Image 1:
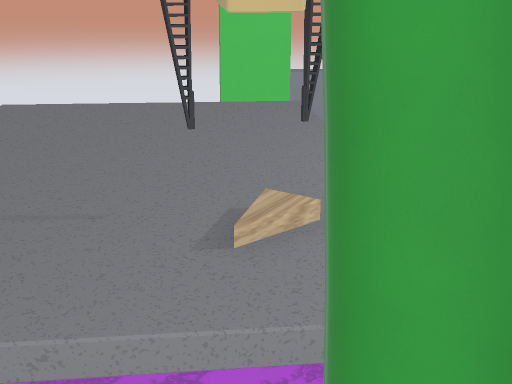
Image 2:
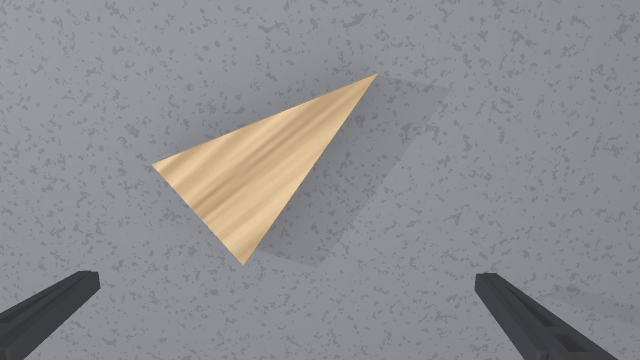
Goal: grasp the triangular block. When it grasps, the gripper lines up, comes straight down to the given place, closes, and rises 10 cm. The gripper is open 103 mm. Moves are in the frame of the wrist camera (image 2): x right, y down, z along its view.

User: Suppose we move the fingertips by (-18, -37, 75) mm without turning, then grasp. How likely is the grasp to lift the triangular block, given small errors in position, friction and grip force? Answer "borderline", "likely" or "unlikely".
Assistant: borderline

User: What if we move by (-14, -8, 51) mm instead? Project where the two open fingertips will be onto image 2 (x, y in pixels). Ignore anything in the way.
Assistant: (133, 228) and (389, 229)

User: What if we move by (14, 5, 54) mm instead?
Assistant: (207, 259) and (458, 260)

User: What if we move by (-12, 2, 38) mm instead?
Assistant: (124, 258) and (402, 259)

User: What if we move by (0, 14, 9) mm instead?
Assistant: (116, 318) and (463, 320)
